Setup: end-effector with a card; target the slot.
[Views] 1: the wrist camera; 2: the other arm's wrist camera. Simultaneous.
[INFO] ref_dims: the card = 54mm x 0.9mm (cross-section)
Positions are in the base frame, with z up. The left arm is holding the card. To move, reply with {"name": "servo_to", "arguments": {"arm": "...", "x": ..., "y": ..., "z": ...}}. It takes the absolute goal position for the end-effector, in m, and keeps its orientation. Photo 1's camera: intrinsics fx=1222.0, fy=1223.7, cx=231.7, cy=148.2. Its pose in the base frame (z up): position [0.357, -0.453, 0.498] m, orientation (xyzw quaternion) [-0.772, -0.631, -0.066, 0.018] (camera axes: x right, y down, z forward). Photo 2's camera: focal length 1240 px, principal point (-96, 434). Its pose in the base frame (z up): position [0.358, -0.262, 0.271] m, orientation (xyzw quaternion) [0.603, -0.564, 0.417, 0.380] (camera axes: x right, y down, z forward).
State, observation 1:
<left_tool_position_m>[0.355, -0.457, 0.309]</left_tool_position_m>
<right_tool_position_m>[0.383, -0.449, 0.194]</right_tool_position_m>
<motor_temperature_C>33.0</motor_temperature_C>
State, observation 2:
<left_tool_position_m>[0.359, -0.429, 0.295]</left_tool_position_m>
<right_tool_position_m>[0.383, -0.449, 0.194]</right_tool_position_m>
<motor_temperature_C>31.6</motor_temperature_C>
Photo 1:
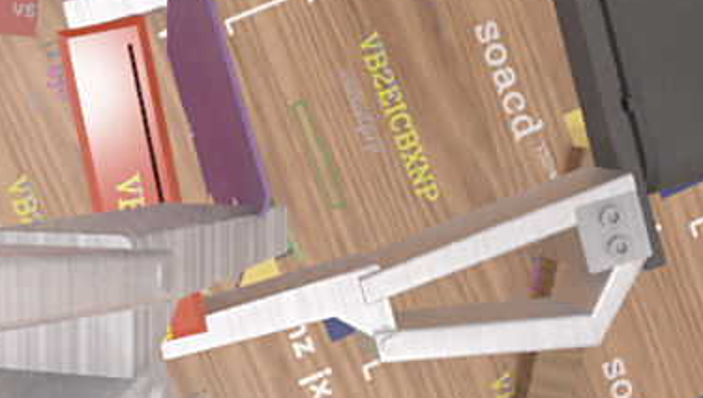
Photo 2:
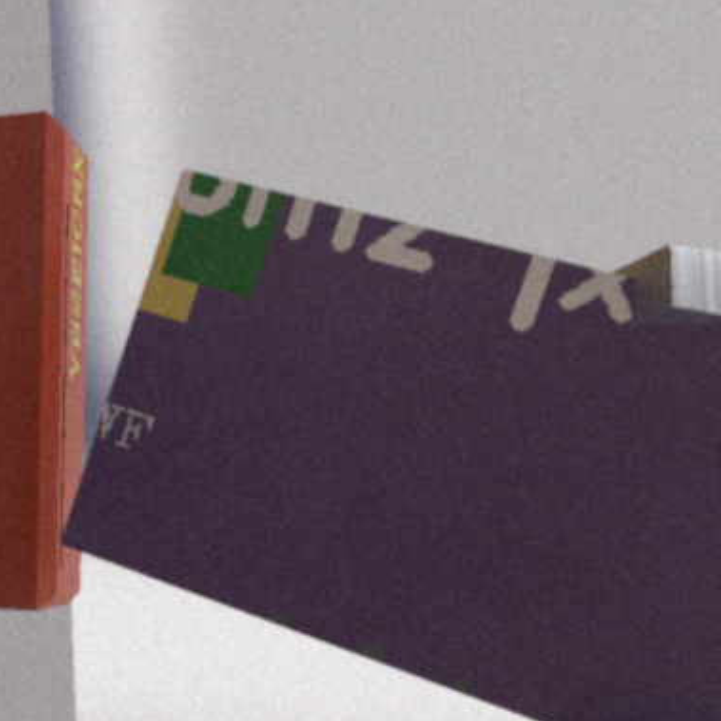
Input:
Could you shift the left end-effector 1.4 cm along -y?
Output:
{"name": "servo_to", "arguments": {"arm": "left", "x": 0.359, "y": -0.443, "z": 0.295}}
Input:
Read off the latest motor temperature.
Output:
31.6 C
